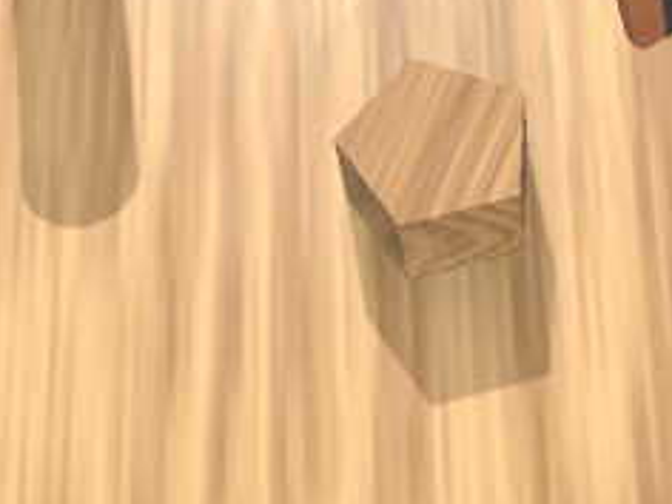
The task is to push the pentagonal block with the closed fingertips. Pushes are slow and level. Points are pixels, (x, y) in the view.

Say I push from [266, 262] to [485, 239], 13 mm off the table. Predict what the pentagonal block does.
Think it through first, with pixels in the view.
In the view, it goes mostly right.
The center of mass is at [441, 170]. Projected to the push's height, it's at [440, 166].
The push's line passes below the center of mass.
Pushing right, below the center of mass, turns it counterclockwise.
Answer: It slides, and turns counterclockwise by about 45° (seen from above).
